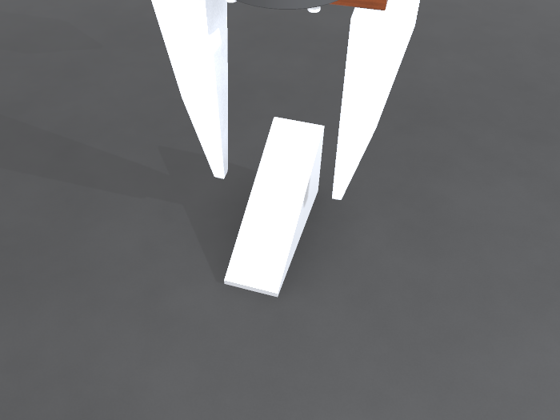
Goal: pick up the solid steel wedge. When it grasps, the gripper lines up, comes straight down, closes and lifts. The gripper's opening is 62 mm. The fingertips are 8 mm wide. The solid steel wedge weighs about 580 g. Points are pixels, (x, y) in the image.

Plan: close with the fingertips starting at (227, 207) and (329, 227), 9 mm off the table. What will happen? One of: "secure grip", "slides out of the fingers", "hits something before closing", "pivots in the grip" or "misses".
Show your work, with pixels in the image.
Way in: clear.
The fingers overlap it by 23 mm from their tips.
Width at the pads: 30 mm
Once gripped, the pads press on it head-on.
Weight: about 580 g
Center of mass: (282, 197), 8 mm horizontally from the middle of where it's gripped
The pads can hold that.
Answer: secure grip
